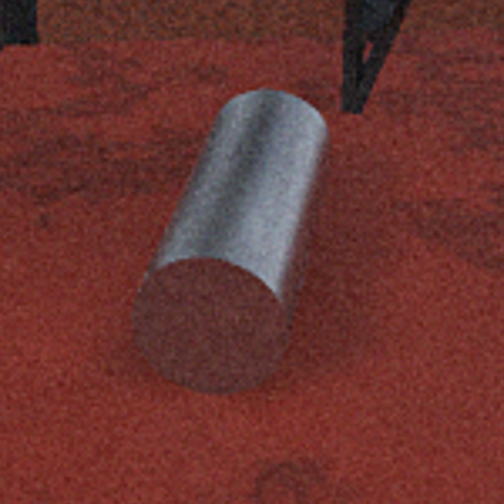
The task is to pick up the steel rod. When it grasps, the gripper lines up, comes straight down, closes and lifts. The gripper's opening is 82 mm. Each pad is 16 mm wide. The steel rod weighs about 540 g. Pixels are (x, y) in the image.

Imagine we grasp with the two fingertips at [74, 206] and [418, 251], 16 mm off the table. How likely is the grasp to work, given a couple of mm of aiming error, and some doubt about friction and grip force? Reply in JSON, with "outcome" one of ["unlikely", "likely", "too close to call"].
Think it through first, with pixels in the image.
Way in: clear.
The fingers overlap it by 17 mm from their tips.
Width at the pads: 32 mm
Once gripped, the pads press on it head-on.
Weight: about 540 g
Center of mass: [243, 226], 1 mm horizontally from the middle of where it's gripped
The pads can hold that.
Answer: {"outcome": "likely"}
